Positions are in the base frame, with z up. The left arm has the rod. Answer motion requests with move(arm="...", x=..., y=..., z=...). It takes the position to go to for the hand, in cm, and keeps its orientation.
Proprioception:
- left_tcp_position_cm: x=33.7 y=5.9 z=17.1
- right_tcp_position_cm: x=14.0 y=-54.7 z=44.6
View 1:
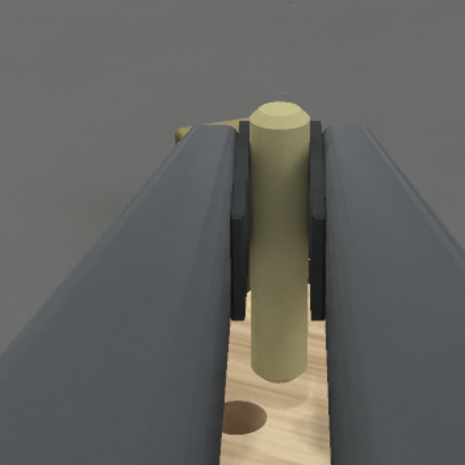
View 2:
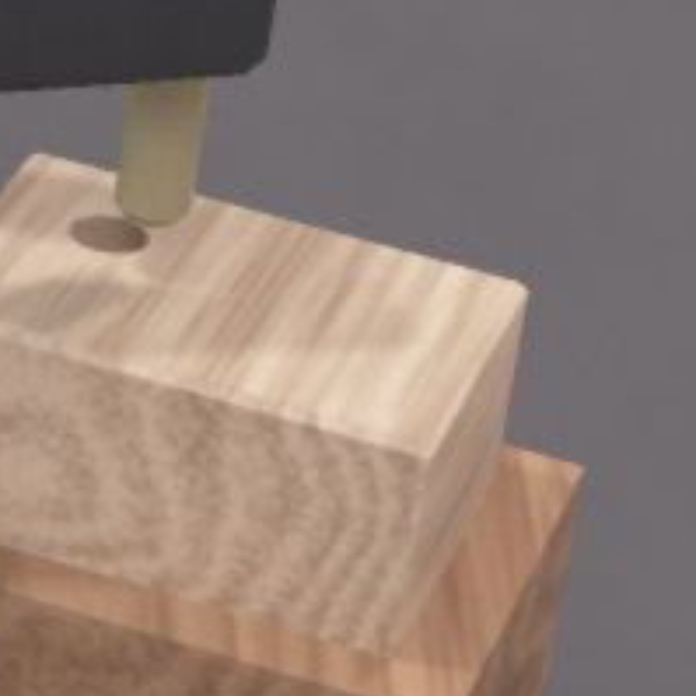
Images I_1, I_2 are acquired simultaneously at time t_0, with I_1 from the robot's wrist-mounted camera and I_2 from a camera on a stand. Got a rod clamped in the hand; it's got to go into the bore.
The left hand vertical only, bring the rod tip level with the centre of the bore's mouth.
move(arm="left", x=33.7, y=5.9, z=16.6)

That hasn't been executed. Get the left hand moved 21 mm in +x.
move(arm="left", x=35.8, y=5.9, z=17.1)
